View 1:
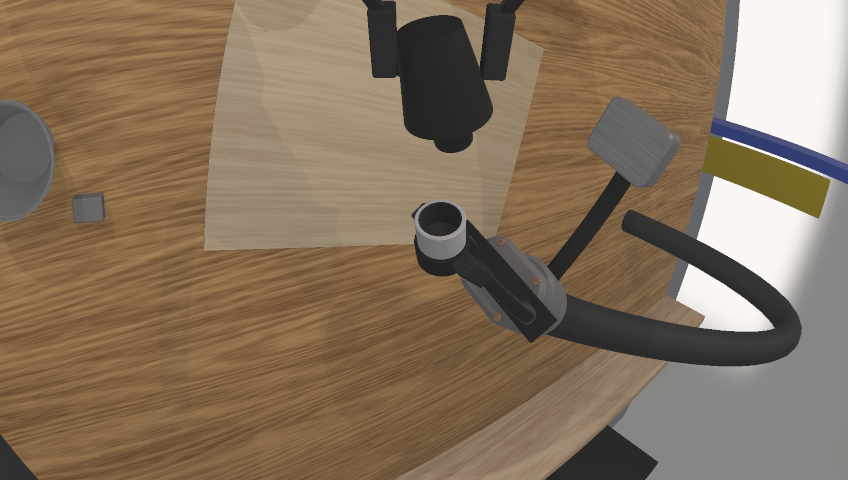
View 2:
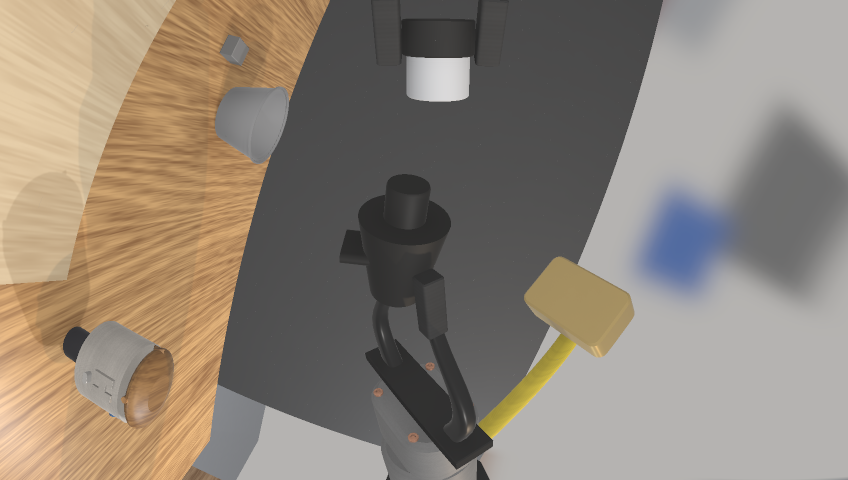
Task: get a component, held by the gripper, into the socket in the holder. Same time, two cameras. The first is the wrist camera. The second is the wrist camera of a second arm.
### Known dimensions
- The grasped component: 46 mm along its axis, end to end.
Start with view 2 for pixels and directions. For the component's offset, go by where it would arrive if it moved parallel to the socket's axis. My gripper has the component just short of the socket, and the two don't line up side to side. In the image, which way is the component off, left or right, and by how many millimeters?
Left, 9.6 mm
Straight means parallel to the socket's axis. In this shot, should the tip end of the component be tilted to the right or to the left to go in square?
It should be tilted to the left.
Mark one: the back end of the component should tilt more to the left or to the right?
right
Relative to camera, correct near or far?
Far
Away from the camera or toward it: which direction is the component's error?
Toward the camera.
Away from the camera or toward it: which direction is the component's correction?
Away from the camera.
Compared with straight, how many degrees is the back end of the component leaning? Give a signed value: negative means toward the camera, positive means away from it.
+4°
